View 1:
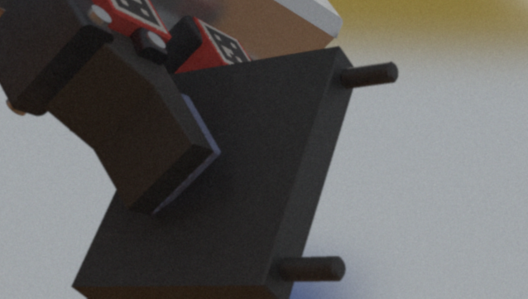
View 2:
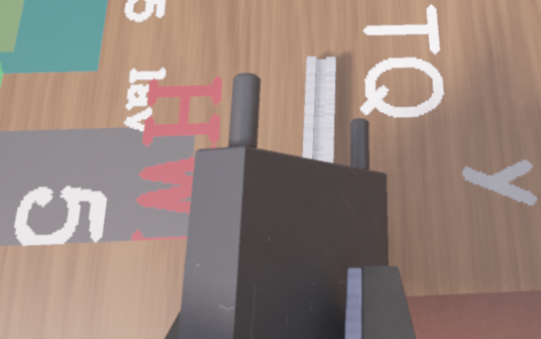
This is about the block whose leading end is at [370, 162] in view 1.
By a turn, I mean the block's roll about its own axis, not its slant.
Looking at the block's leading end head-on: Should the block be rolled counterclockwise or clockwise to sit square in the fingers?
counterclockwise

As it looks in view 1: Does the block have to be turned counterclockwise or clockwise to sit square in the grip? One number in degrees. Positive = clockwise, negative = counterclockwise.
-23

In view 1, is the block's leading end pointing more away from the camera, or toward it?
toward
